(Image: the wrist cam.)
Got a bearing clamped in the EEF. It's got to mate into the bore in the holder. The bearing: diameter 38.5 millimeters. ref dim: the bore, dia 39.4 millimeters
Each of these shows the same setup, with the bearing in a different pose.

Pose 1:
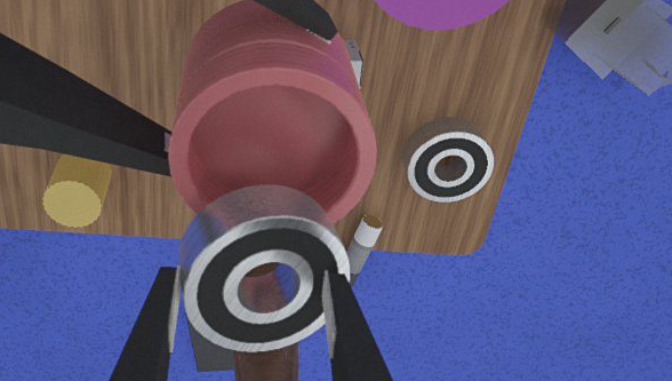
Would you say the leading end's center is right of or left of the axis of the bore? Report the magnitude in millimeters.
Left, 4.6 mm

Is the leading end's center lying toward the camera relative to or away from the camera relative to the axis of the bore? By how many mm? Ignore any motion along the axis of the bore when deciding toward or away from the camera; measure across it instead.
Away, 22.7 mm

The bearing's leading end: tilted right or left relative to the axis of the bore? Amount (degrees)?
Left, 12°

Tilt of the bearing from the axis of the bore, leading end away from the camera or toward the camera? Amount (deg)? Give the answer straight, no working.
Away, 3°
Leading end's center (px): (256, 253)

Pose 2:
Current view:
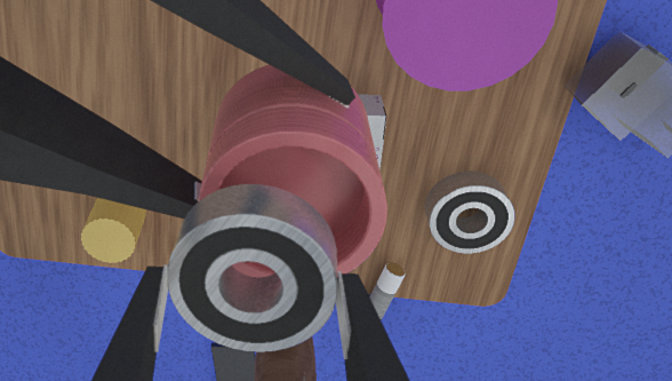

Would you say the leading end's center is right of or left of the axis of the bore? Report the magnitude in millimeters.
Left, 8.4 mm

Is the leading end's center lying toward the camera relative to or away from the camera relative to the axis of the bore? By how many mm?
Away, 3.4 mm

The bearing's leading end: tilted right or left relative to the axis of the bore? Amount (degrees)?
Right, 3°

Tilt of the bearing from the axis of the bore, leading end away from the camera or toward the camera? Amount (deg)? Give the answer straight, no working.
Away, 2°
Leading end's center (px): (256, 252)

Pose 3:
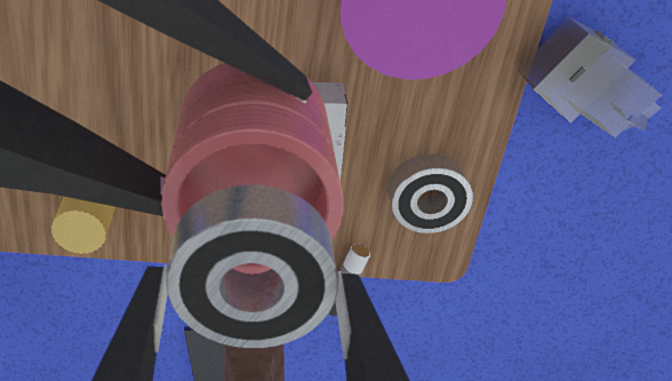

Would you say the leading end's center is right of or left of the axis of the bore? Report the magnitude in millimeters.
0.0 mm

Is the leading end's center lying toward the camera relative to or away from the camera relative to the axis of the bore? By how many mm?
0.0 mm

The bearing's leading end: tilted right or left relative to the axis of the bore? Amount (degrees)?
0°

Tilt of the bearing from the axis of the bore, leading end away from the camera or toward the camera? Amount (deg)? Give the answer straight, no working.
0°
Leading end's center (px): (252, 250)

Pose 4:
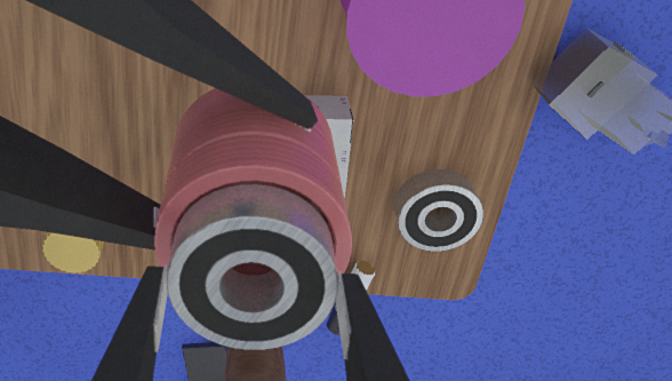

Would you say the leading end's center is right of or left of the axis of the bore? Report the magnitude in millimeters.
0.0 mm

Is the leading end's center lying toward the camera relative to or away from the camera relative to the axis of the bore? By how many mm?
Away, 0.1 mm

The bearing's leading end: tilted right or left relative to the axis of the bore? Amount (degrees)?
Right, 1°

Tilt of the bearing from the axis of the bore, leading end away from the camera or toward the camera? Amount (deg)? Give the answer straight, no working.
Away, 2°
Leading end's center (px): (252, 251)

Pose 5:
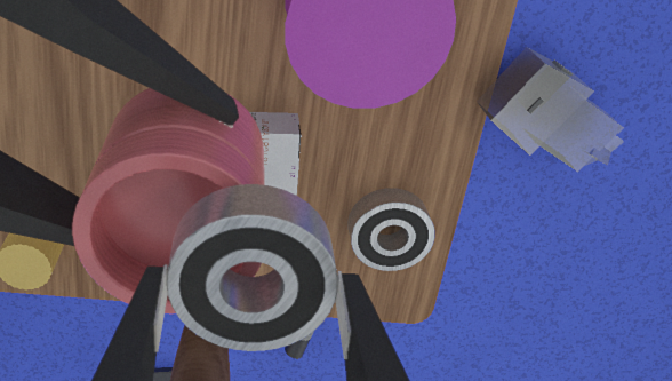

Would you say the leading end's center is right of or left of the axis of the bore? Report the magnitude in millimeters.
Right, 20.4 mm

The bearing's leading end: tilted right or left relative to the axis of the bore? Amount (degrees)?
0°

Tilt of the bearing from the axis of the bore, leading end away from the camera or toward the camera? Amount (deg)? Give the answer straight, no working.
0°
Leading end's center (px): (252, 252)

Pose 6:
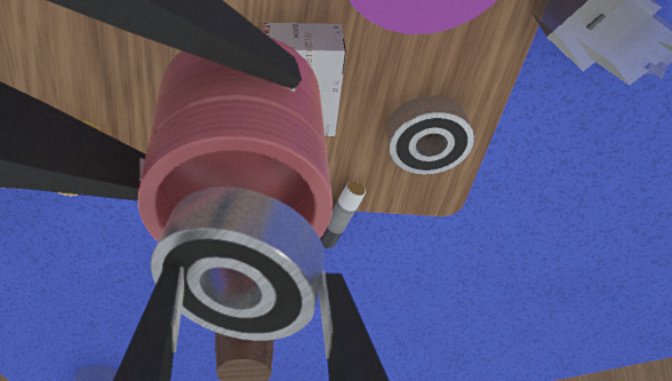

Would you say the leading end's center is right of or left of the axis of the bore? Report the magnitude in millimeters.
Right, 2.8 mm

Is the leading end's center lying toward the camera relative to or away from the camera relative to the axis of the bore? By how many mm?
Away, 3.0 mm

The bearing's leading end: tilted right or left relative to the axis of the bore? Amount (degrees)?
Right, 14°

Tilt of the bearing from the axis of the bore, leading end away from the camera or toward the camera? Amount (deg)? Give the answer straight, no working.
0°
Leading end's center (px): (245, 246)
